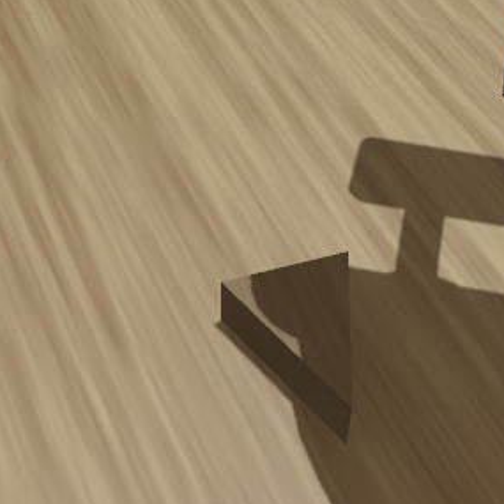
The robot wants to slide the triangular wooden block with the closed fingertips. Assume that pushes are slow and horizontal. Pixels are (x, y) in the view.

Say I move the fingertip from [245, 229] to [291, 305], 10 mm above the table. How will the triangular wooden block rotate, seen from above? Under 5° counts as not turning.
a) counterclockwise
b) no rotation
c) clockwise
b

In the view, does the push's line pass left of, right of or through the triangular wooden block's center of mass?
Through it

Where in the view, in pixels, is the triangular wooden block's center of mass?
[304, 329]
